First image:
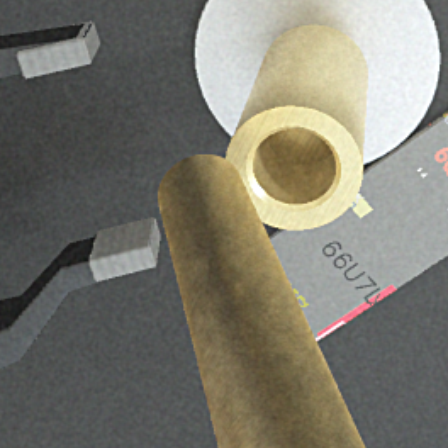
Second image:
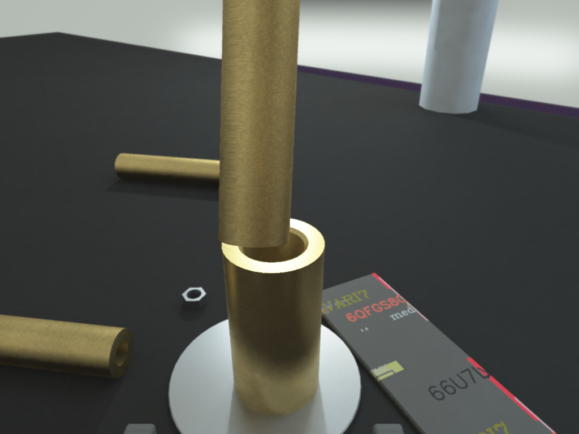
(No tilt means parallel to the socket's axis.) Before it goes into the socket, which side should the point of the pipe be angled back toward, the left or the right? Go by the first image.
It should be angled back toward the right.
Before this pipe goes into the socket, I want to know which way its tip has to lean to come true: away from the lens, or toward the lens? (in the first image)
Toward the lens
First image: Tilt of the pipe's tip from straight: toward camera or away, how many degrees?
Away, 7.6°
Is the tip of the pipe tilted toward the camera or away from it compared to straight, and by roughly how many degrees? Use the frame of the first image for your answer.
Away from the camera, 7.6°
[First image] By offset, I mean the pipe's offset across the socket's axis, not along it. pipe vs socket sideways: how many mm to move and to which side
18.0 mm, right
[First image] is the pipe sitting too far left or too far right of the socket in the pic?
too far left
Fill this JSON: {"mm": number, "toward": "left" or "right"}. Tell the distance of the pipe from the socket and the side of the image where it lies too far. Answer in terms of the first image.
{"mm": 18.0, "toward": "left"}
